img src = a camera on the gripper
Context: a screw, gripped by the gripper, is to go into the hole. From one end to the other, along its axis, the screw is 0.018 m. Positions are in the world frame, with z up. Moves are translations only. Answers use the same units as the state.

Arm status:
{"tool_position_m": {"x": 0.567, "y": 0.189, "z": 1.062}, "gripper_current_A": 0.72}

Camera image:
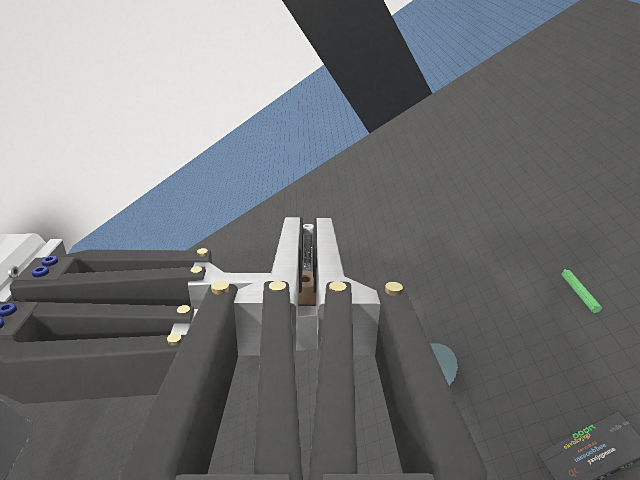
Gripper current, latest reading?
0.72 A

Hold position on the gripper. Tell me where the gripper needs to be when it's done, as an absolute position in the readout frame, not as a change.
{"x": 0.567, "y": 0.189, "z": 1.062}
